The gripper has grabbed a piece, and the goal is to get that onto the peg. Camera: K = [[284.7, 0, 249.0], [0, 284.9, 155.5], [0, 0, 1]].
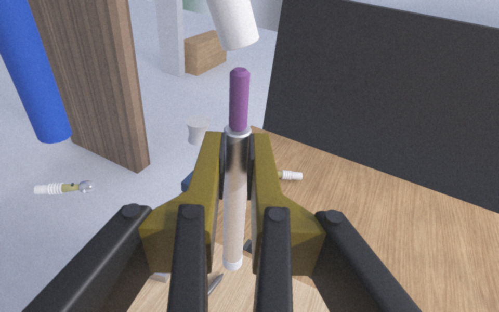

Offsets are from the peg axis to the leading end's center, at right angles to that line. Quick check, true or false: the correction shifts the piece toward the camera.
True
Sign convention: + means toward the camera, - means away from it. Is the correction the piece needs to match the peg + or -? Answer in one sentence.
The correction is +.
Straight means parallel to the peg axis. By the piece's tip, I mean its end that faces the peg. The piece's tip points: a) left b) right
b
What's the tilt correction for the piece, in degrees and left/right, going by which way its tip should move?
20° left
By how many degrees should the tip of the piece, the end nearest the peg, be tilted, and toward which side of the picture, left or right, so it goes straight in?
20° to the left
